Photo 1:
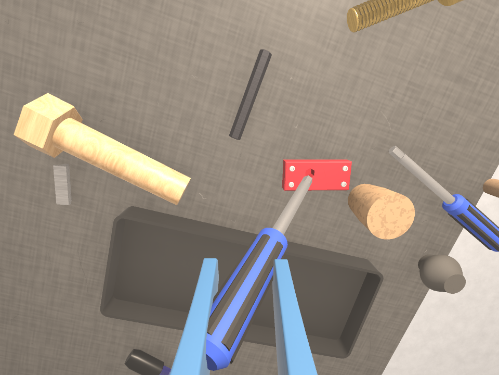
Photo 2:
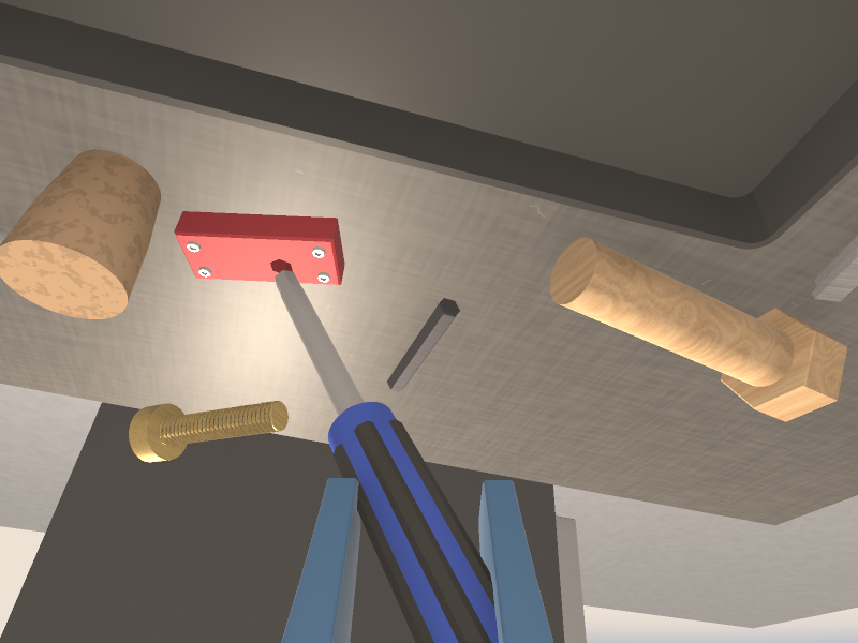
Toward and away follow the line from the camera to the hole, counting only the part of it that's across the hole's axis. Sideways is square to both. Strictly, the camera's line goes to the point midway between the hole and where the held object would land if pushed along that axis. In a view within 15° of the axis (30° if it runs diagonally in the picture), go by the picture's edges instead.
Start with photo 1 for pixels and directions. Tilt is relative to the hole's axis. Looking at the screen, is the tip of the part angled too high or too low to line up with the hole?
Too high

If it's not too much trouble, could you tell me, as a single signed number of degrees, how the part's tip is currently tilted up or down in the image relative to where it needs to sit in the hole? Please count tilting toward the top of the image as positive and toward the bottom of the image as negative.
+15°

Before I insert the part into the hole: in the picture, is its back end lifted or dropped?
Dropped

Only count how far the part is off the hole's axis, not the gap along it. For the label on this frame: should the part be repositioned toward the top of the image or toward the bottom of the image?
Top

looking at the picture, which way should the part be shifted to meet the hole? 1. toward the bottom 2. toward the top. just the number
2

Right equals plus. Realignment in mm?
3 mm

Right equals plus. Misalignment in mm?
-3 mm

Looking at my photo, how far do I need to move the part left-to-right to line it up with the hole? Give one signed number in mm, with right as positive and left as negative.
+3 mm

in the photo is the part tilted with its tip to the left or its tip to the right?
right
